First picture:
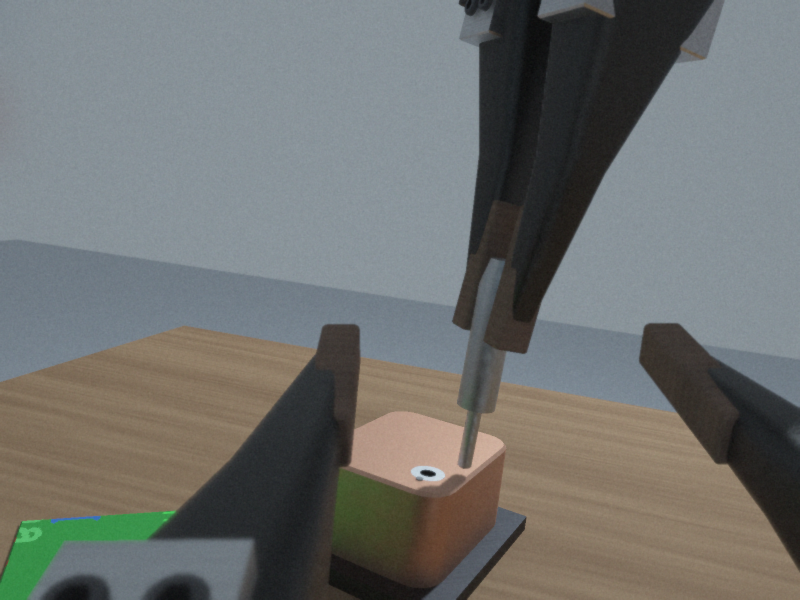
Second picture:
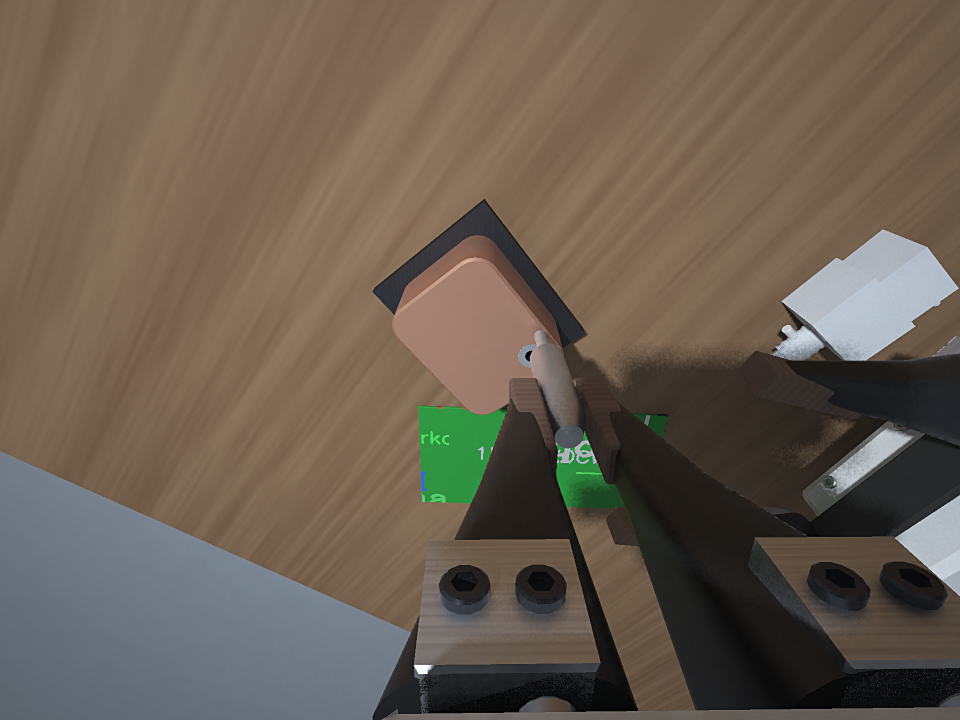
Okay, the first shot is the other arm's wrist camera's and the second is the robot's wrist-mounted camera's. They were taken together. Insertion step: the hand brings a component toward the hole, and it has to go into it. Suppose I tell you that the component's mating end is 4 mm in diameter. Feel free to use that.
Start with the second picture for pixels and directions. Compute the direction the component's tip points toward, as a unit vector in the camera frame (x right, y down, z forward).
[-0.01, -0.46, 0.89]

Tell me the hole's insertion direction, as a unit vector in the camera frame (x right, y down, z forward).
[0.02, -0.50, 0.87]

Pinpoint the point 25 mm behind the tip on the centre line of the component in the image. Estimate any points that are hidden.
[549, 369]

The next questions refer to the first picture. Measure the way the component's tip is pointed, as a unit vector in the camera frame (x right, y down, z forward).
[-0.16, 0.97, 0.18]

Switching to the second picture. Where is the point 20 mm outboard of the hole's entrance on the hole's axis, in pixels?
[535, 386]

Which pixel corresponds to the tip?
[539, 334]

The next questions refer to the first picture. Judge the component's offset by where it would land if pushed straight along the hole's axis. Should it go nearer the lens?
Yes

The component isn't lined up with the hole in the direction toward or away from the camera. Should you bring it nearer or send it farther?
Nearer

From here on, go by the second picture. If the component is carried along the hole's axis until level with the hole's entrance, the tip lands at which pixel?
[539, 331]

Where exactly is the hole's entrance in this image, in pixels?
[531, 356]

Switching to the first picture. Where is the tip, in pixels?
[463, 466]

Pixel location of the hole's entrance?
[427, 473]

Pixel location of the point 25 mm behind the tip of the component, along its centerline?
[480, 381]

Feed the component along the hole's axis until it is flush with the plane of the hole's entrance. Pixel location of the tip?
[462, 474]

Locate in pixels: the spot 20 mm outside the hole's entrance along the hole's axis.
[436, 404]

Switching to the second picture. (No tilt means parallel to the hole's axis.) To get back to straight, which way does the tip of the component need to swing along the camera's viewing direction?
Toward the camera

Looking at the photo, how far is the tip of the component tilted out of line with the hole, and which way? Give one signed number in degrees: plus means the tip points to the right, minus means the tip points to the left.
-2°

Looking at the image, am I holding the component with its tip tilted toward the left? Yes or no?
Yes
